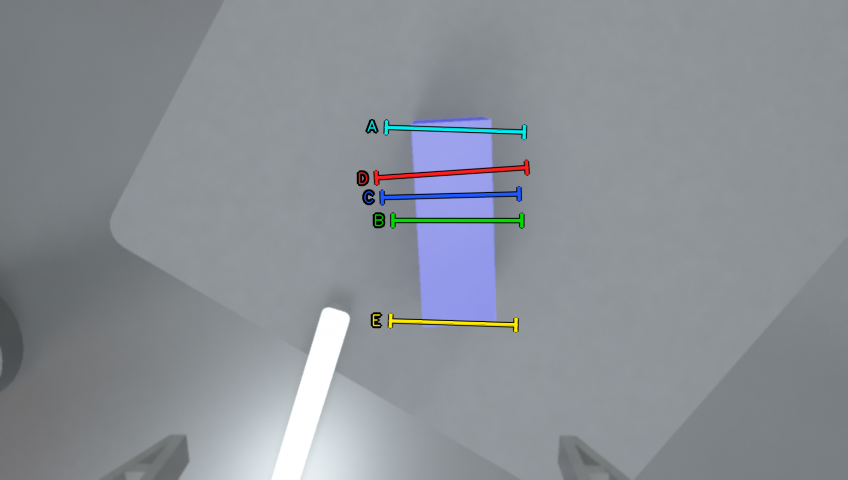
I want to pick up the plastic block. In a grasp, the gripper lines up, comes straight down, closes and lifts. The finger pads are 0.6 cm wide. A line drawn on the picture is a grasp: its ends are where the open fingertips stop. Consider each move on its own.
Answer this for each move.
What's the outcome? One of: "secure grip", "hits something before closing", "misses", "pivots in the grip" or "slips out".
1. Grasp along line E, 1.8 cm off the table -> misses
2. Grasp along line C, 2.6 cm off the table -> secure grip
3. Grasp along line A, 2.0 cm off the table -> secure grip
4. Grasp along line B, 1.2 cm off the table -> secure grip
